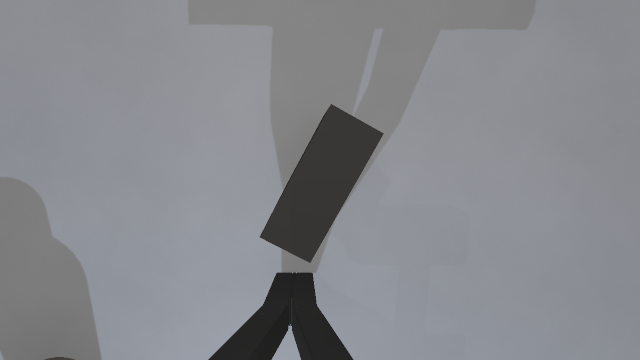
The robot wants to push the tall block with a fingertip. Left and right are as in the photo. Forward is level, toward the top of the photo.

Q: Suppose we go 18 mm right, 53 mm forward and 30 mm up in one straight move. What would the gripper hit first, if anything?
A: The tall block
